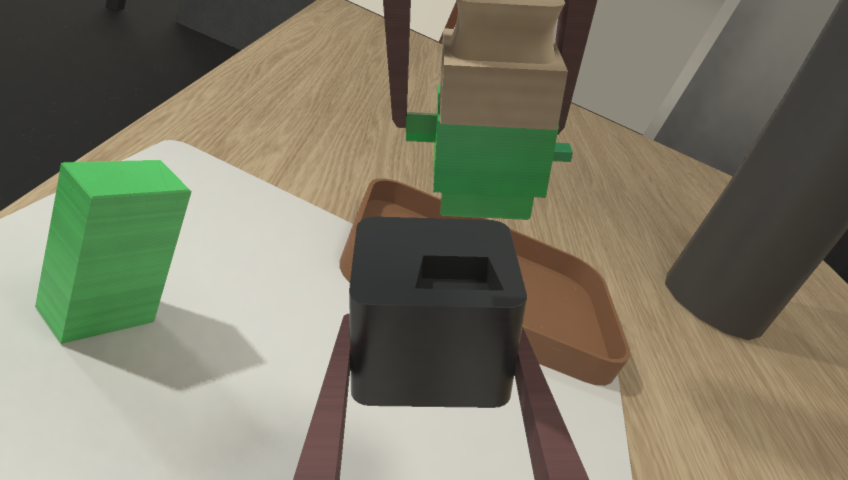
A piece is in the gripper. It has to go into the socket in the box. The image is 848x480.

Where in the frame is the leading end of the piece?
(483, 203)

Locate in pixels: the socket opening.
(457, 272)

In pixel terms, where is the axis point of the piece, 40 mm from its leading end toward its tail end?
(505, 11)

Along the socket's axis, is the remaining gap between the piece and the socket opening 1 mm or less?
no

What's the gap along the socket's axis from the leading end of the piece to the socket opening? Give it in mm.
25.4 mm

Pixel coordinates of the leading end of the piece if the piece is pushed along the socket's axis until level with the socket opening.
(473, 298)

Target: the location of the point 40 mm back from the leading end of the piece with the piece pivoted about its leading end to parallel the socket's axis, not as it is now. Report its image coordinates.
(504, 8)

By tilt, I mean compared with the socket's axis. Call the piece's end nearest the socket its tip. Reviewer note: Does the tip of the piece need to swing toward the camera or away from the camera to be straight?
The tip needs to swing 3° toward the camera.

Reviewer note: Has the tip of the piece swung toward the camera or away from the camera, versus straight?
The tip has swung 3° away from the camera.

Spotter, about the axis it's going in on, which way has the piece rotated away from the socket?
Clockwise

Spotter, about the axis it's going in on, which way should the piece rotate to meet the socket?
Counterclockwise

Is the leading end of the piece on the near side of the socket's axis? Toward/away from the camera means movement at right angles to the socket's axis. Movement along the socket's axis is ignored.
yes
